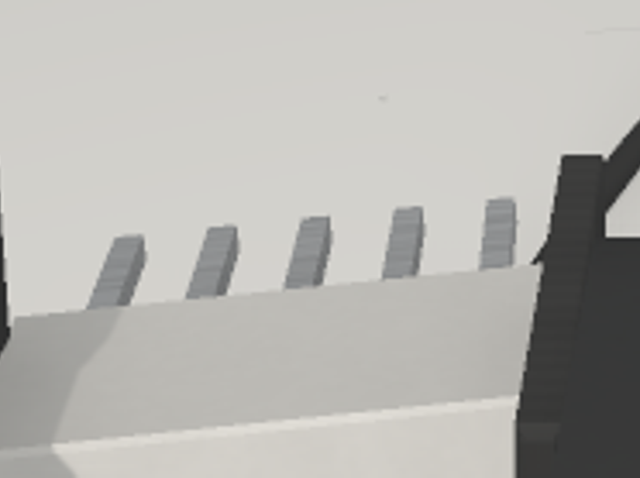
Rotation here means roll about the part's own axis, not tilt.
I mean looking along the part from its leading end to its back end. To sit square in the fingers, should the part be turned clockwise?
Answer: no

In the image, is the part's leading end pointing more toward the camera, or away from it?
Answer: away

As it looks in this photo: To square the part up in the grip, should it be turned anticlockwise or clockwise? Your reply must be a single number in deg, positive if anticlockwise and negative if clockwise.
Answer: -4

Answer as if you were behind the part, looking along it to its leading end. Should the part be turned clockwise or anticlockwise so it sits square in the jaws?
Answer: clockwise

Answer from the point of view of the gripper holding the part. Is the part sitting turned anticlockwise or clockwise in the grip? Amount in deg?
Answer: anticlockwise, 4°
